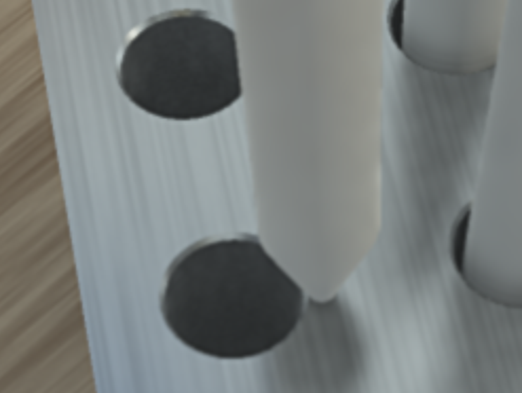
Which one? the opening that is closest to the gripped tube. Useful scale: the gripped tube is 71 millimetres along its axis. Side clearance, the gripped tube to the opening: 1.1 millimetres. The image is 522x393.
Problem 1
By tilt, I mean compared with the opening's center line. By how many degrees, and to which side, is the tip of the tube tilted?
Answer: 2° to the right
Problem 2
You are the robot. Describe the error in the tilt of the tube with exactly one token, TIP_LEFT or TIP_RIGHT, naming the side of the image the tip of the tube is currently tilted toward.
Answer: TIP_RIGHT
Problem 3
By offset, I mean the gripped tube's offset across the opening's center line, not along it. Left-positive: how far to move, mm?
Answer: 8 mm
